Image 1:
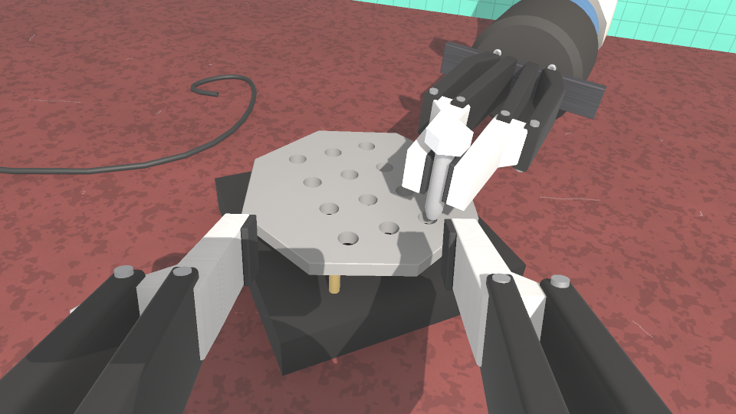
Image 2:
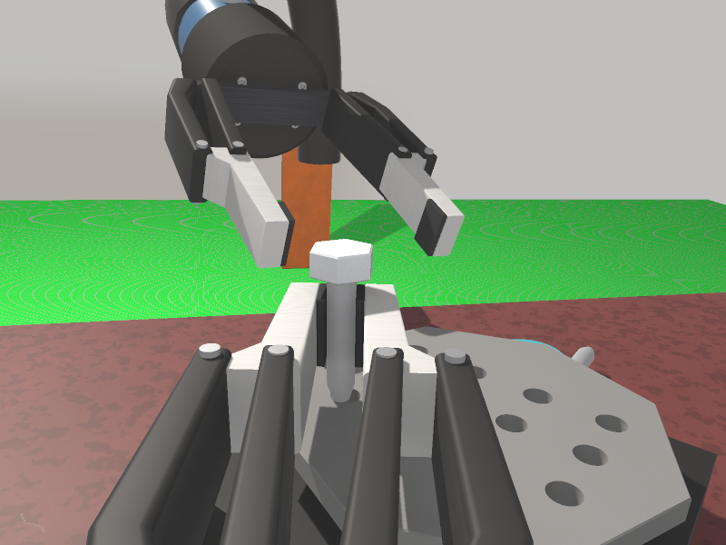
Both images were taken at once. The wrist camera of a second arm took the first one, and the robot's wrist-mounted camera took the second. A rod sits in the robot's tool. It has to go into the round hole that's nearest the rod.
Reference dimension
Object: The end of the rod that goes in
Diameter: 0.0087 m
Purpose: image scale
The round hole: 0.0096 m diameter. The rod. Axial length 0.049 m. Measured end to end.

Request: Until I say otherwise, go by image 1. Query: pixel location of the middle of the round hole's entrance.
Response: [427, 217]

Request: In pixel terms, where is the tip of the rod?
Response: [432, 216]

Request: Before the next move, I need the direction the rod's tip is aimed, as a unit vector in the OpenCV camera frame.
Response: [-0.08, 0.77, 0.63]

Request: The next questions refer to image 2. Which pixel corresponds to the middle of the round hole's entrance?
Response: [345, 395]

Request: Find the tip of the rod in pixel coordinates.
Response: [340, 397]

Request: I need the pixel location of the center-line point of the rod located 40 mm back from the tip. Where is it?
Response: [341, 276]

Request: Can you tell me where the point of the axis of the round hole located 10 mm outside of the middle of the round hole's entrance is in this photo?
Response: [347, 366]

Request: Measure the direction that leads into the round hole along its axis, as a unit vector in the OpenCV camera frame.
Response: [-0.05, 0.94, 0.33]

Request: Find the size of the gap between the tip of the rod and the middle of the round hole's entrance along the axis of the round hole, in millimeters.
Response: 0.3 mm

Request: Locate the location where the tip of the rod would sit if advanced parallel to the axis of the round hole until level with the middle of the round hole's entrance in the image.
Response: [340, 398]

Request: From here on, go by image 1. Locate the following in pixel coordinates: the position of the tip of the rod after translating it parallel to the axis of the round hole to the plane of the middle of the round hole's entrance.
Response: [432, 216]

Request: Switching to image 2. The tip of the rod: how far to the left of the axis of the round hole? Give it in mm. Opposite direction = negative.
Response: 1.5

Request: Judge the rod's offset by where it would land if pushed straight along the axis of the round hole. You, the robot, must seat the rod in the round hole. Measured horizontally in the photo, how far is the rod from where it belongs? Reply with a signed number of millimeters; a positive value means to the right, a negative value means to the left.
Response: -1.5 mm

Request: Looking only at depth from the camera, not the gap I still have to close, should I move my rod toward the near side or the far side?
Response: Toward the far side.

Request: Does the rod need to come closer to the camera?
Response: No.
